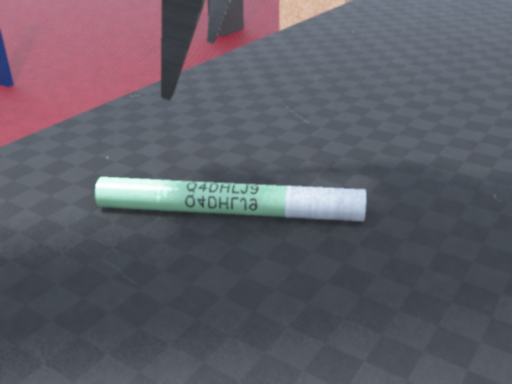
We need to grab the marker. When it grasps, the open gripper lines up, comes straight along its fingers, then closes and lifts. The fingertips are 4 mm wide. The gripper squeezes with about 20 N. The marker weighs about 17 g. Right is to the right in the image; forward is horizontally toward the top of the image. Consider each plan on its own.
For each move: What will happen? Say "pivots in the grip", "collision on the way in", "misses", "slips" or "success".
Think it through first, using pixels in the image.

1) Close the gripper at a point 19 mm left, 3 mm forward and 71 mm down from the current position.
Open fingertips: (142, 238) and (185, 162)
Their height above the table: 7 mm
Way in: clear.
The fingers overlap it by 10 mm from their tips.
Width at the pads: 15 mm
Once gripped, the pads press on it head-on.
Weight: about 17 g
Center of mass: (230, 198)
The pads can hold that.
Answer: success

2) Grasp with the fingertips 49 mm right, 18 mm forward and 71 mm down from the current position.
Open fingertips: (283, 219) and (298, 149)
Their height above the table: 7 mm
Way in: clear.
The fingers overlap it by 10 mm from their tips.
Width at the pads: 17 mm
Once gripped, the pads press on it about 10° from head-on.
Weight: about 17 g
Center of mass: (230, 198)
The pads can hold that.
Answer: success

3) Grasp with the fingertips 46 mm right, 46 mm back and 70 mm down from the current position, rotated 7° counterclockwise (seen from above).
Open fingertips: (295, 305) and (290, 201)
Their height above the table: 9 mm
Way in: a finger hits the marker at (297, 189).
Answer: collision on the way in

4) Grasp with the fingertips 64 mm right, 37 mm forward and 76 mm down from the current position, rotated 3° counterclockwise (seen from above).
Open fingertips: (315, 206) and (315, 142)
Their height above the table: 3 mm
Way in: a finger hits the marker at (325, 188).
Answer: collision on the way in

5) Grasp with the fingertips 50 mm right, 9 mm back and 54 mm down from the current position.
Open fingertips: (290, 219) and (304, 142)
Their height above the table: 24 mm
Way in: clear.
Between the pads: nothing. They close 8 mm short of it.
Answer: misses

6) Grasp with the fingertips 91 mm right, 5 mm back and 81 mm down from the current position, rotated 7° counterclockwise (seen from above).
Open fingertips: (385, 261) and (362, 179)
Their height above the table: -2 mm
Way in: a finger hits the table at (365, 176).
Answer: collision on the way in

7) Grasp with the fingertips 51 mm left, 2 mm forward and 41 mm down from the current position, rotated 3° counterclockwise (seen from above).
Open fingertips: (67, 184) and (120, 115)
Their height above the table: 38 mm
Way in: clear.
Between the pads: nothing. They close 22 mm short of it.
Answer: misses
